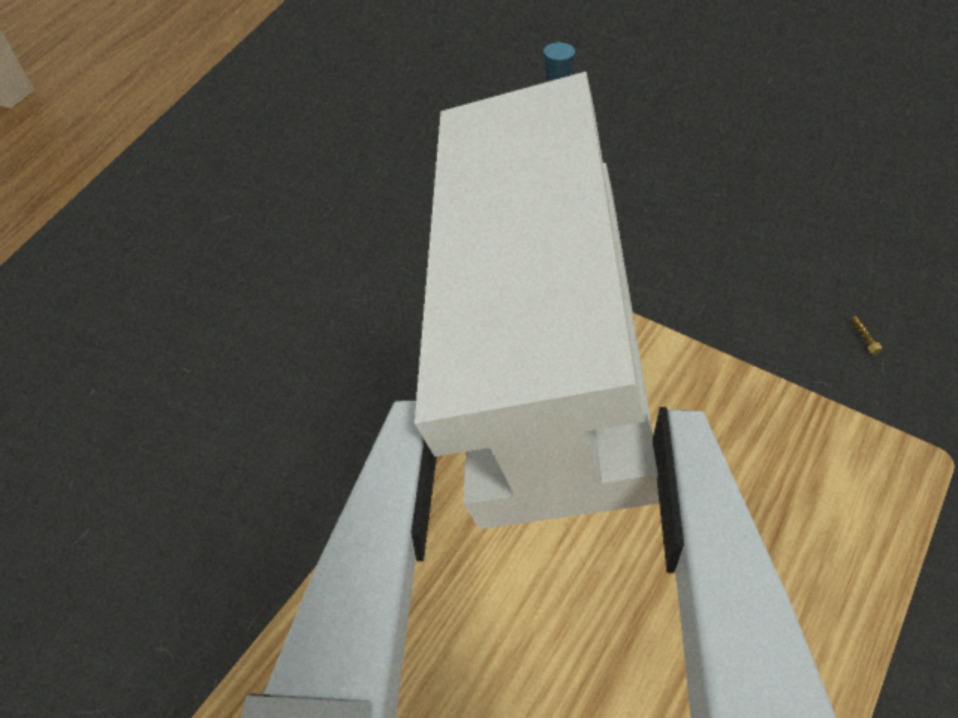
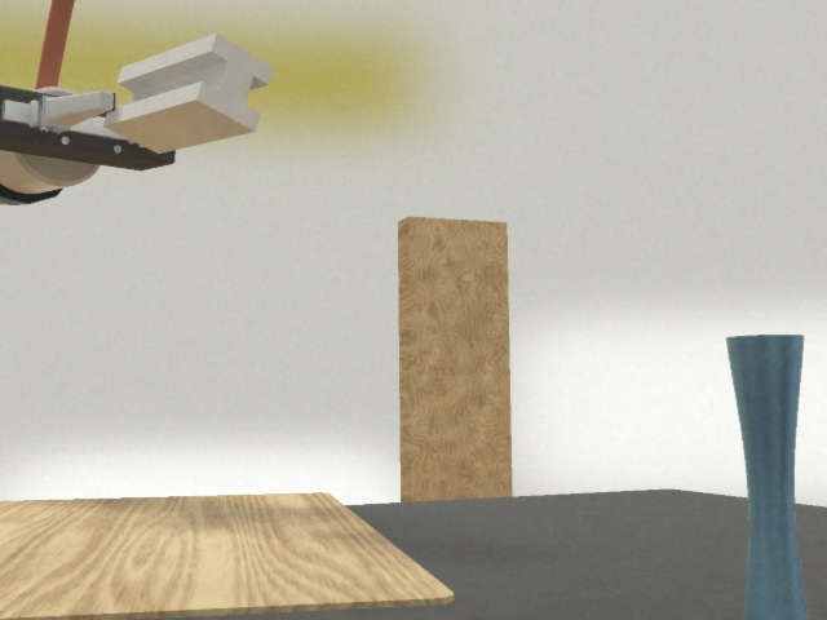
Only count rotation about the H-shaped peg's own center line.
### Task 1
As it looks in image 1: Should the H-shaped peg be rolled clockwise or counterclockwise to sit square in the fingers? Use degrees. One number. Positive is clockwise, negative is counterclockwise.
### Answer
+15
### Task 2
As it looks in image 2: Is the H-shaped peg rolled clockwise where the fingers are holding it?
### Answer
yes
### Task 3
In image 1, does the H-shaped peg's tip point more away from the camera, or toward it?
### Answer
away
